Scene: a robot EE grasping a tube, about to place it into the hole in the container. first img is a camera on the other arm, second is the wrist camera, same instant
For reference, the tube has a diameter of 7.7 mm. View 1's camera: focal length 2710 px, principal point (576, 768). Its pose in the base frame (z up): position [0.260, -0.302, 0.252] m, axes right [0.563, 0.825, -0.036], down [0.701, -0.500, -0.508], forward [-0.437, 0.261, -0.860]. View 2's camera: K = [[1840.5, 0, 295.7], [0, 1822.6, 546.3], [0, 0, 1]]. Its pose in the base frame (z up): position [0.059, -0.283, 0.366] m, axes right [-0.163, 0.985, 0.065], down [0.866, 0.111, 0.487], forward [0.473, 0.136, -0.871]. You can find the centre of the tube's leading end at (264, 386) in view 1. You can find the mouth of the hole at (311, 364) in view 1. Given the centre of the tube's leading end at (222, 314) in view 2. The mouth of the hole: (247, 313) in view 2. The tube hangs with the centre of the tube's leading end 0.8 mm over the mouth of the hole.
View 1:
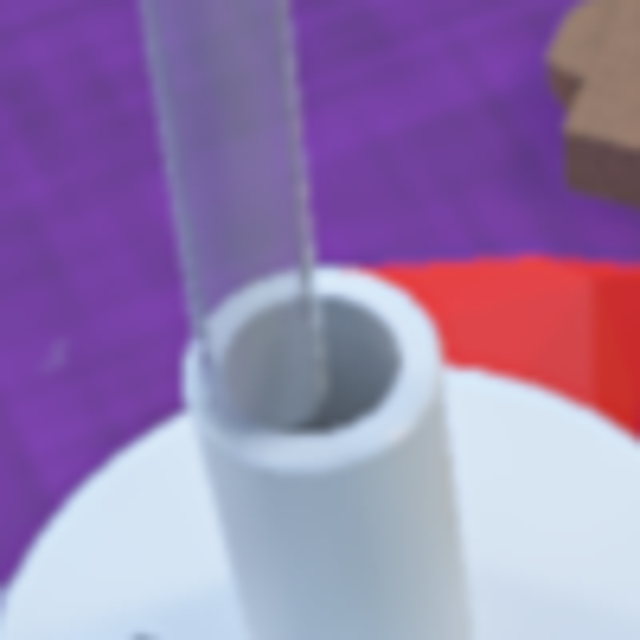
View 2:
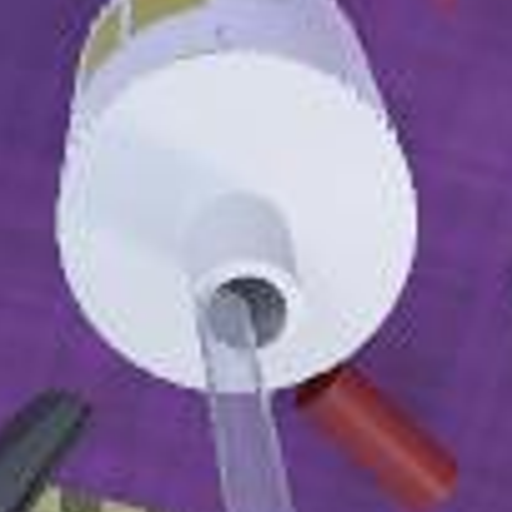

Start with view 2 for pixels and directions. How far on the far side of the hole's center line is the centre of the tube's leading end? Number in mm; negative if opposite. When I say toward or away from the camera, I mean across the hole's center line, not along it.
-0.5
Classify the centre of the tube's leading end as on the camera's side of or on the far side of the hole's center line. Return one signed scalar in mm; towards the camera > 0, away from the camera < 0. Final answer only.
0.5
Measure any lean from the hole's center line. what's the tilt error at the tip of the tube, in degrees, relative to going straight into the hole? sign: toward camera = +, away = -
+2°
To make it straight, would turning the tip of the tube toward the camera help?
No
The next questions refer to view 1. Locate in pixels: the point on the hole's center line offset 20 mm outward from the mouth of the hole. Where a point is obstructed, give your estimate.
(269, 142)
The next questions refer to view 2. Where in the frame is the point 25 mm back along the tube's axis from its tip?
(236, 389)
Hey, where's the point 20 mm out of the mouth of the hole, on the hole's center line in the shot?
(253, 368)
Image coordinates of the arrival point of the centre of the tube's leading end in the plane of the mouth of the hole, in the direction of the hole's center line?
(222, 312)
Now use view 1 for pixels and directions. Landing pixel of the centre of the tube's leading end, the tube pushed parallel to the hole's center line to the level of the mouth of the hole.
(266, 394)
